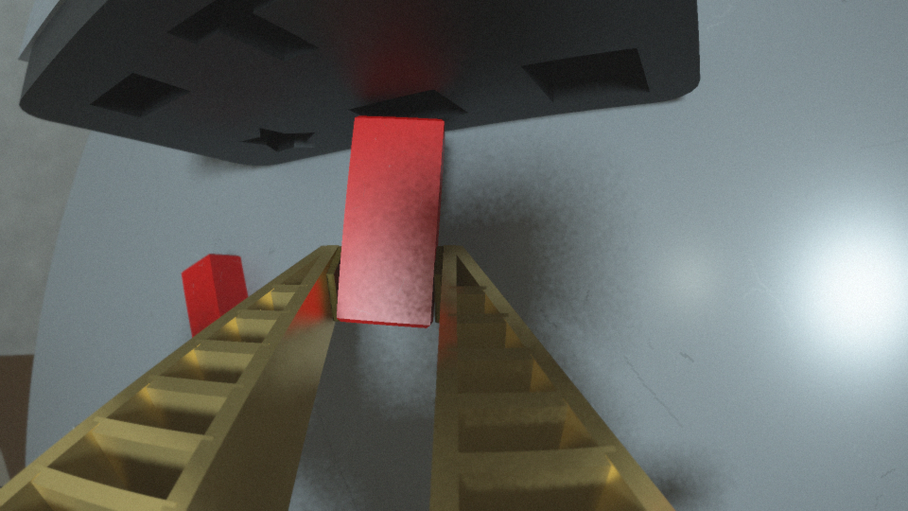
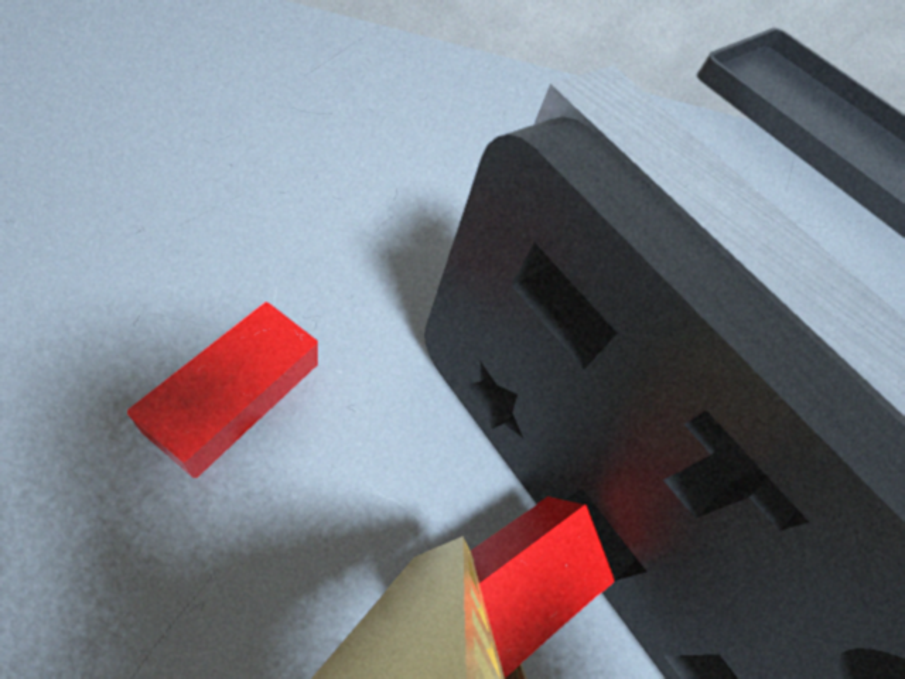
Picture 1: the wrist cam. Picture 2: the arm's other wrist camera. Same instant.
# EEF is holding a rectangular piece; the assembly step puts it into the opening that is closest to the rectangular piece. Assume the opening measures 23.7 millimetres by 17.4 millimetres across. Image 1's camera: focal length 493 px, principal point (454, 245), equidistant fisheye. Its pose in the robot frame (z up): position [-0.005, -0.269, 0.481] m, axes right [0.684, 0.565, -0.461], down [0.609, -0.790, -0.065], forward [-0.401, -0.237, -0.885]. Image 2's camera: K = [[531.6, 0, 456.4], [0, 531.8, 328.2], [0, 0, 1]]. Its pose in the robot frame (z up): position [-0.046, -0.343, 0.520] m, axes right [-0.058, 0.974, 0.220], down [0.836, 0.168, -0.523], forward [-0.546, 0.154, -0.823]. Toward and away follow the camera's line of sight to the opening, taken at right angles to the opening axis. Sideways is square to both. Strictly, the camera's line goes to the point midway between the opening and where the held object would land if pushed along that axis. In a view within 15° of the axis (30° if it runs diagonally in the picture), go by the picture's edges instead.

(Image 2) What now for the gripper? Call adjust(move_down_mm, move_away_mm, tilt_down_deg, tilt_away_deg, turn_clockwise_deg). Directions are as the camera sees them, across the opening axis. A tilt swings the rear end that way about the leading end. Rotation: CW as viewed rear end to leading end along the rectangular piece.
adjust(2.7, -0.9, 3, 3, -27)
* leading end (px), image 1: (402, 126)
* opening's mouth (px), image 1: (408, 110)
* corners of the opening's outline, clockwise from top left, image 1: (347, 109), (433, 89), (468, 113), (389, 128)
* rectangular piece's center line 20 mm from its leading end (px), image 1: (395, 206)
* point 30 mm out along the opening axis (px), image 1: (408, 234)
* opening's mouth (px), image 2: (598, 536)
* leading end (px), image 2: (581, 535)
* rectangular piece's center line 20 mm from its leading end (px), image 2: (524, 580)
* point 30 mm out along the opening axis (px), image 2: (513, 612)
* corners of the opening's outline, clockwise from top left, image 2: (556, 505), (582, 488), (647, 572), (613, 581)
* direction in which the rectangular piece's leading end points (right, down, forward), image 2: [0.80, -0.34, 0.49]
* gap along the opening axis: 3.3 mm
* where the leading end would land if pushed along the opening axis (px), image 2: (589, 528)
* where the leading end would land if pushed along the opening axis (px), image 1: (402, 114)
